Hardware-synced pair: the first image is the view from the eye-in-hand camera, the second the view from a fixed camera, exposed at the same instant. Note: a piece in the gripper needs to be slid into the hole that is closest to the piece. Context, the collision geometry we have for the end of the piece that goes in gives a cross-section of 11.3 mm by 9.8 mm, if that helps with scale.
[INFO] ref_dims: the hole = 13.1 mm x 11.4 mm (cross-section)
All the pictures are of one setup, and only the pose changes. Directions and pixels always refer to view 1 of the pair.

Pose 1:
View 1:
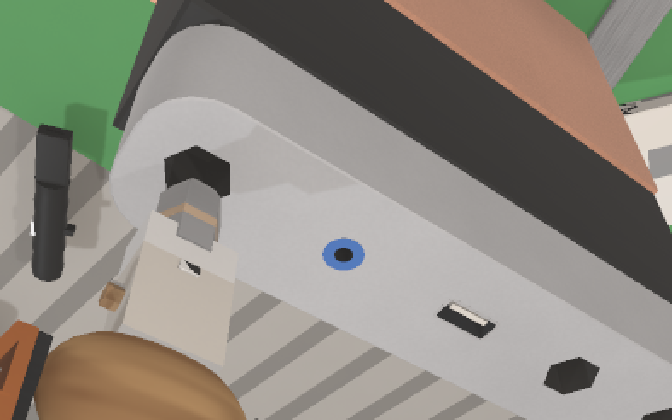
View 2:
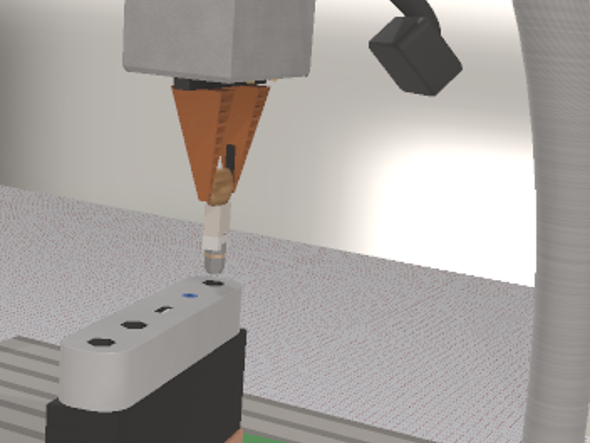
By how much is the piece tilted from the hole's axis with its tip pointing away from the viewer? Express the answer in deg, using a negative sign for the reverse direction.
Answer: 0
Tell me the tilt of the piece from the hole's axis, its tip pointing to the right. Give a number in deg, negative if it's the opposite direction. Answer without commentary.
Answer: 0
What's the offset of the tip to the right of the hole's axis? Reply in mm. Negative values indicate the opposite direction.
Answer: 0
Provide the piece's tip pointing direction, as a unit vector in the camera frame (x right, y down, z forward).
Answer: [-0.03, -0.71, 0.71]

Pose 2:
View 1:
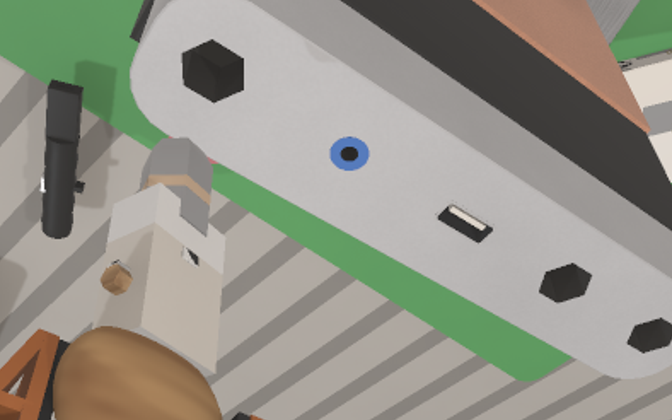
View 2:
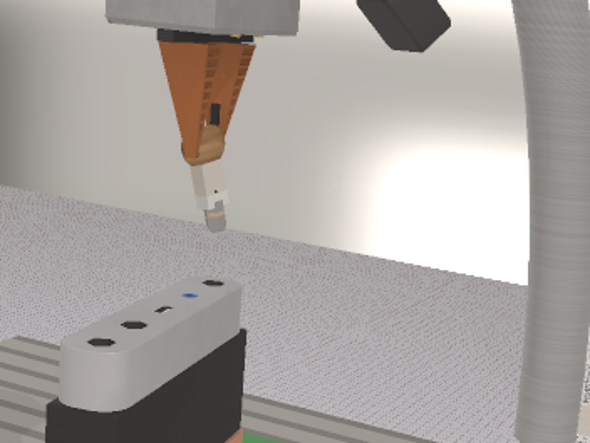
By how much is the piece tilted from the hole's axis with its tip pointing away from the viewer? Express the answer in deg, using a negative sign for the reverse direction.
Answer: -12
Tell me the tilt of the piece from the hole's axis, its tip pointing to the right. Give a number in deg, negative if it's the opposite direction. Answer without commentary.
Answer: -4
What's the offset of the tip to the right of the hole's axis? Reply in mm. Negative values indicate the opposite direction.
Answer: -2
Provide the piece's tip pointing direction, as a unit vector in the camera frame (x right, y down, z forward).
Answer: [-0.03, -0.84, 0.54]

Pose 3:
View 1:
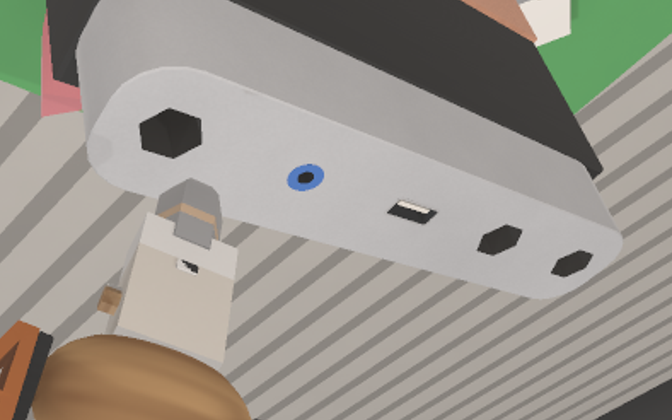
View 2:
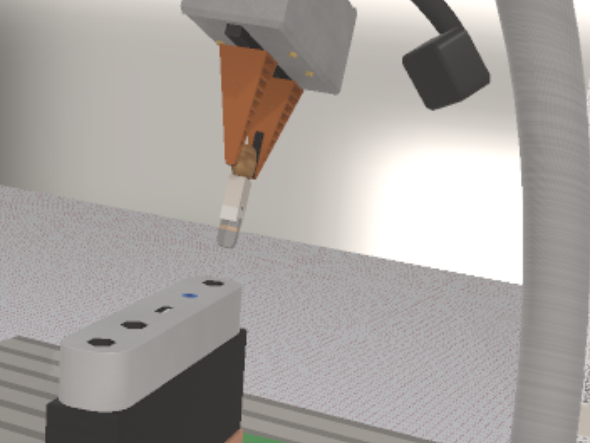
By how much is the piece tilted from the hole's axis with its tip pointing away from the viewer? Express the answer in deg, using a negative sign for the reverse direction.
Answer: 13
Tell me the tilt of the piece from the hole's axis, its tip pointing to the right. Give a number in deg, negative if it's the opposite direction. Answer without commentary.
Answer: 14
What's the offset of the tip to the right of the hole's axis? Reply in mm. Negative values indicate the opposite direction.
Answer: 2
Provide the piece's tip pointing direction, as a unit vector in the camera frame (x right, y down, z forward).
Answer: [-0.03, -0.71, 0.71]

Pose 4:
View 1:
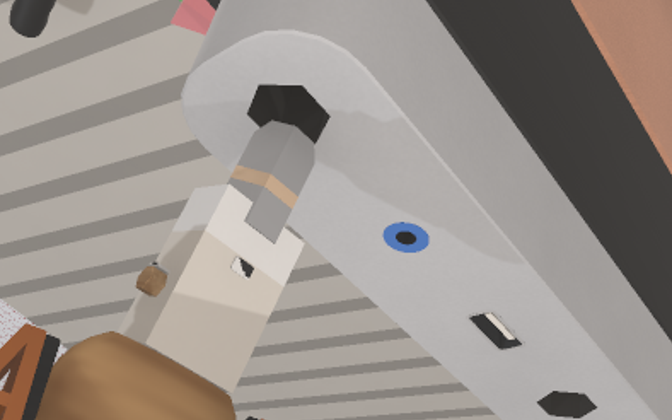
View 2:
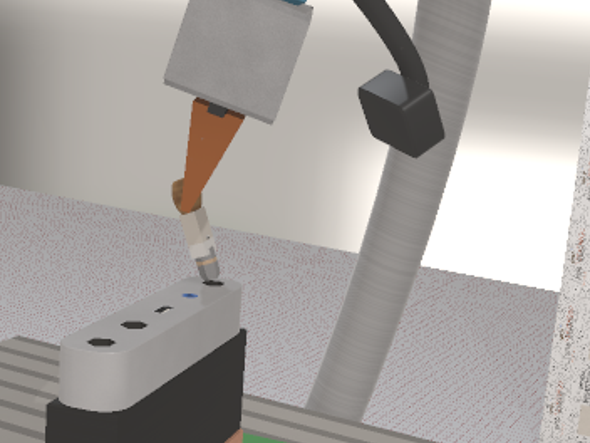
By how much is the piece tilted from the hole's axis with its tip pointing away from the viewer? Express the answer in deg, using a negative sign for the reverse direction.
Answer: -18
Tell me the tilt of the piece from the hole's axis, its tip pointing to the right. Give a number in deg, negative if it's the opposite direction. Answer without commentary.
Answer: 9
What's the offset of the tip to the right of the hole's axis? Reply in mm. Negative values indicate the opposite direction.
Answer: 1
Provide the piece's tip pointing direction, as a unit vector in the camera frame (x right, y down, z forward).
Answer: [0.39, -0.88, 0.29]

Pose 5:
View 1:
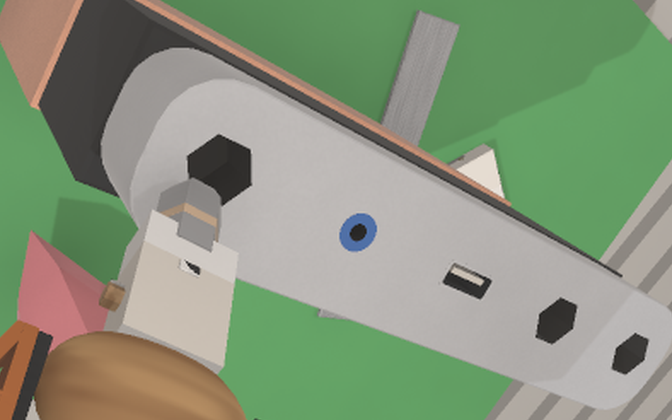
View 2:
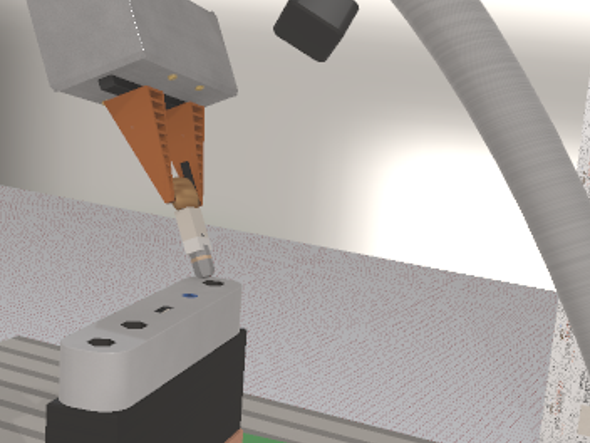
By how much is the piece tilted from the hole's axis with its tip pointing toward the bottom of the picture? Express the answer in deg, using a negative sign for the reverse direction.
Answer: -15
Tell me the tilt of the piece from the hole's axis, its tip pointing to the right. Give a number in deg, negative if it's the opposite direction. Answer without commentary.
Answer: 24
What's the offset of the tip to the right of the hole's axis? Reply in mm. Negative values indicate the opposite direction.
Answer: -6
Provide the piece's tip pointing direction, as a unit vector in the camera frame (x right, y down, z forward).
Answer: [-0.03, -0.71, 0.71]
